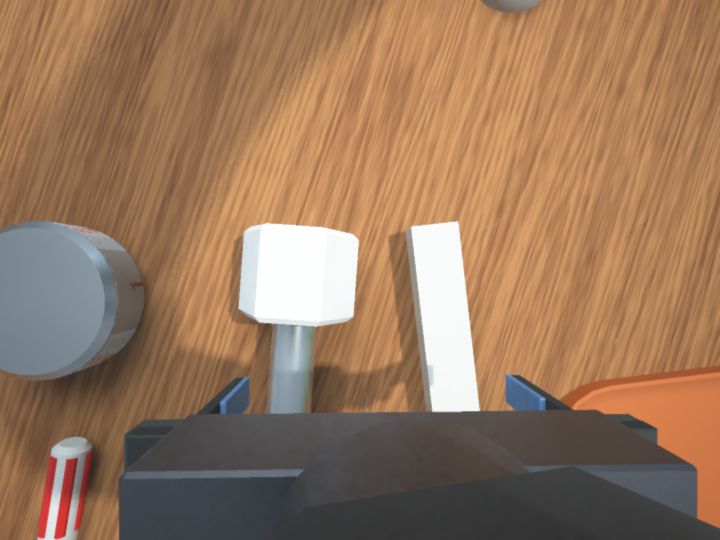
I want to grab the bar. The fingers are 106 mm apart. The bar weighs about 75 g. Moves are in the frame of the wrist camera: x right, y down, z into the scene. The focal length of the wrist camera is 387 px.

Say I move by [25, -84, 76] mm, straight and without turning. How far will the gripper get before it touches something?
About 39 mm
